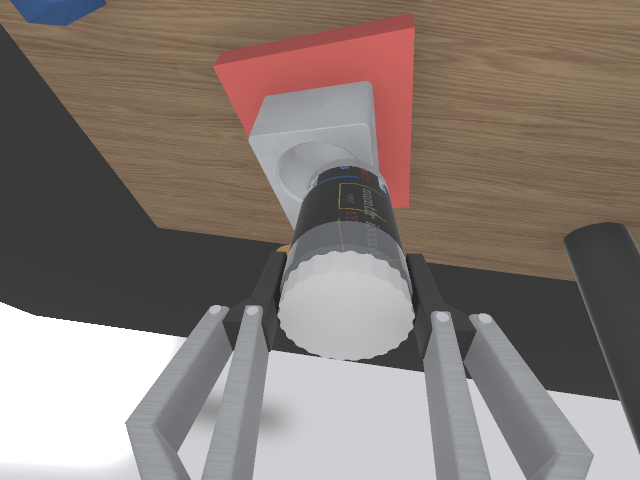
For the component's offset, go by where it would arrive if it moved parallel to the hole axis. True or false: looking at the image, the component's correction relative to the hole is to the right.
False

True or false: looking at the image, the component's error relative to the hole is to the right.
True

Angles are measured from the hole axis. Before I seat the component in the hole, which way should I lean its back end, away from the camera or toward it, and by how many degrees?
Away from the camera, by 22 degrees.

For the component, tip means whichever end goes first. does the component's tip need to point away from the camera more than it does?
no

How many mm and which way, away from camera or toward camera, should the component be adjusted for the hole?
6.0 mm away from the camera.

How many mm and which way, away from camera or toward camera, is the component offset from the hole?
6.0 mm toward the camera.

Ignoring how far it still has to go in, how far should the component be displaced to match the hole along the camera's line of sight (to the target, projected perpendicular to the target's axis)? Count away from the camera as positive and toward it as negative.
+6.0 mm
